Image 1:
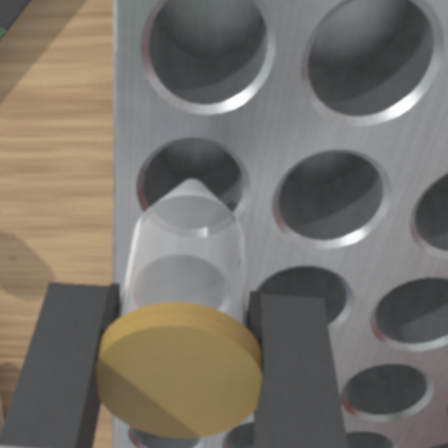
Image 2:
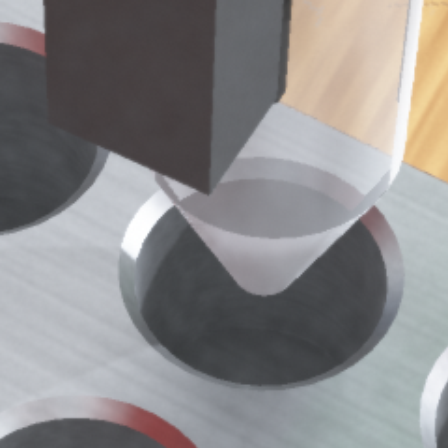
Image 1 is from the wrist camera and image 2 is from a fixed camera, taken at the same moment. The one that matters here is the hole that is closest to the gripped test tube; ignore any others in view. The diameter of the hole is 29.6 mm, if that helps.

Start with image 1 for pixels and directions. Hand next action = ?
It's lined up and straight, so guide it straight in.

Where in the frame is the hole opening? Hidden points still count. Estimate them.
x=192, y=190

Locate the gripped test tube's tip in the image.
x=192, y=190

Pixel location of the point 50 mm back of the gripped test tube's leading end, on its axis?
x=183, y=303

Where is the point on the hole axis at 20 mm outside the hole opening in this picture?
x=189, y=230

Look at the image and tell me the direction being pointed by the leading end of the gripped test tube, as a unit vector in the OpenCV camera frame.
[0.10, -0.69, 0.72]

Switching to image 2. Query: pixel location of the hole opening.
x=261, y=270

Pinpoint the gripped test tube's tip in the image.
x=263, y=269

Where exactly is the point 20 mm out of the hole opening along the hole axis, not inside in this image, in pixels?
x=268, y=165

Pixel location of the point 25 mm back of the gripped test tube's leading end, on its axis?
x=272, y=136

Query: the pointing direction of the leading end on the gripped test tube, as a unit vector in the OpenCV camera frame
[-0.02, 0.59, 0.81]

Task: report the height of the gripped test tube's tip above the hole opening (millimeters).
0.2 mm

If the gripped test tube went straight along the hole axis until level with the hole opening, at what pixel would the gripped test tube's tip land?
x=263, y=270

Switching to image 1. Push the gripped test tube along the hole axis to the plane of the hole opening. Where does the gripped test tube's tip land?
x=192, y=189
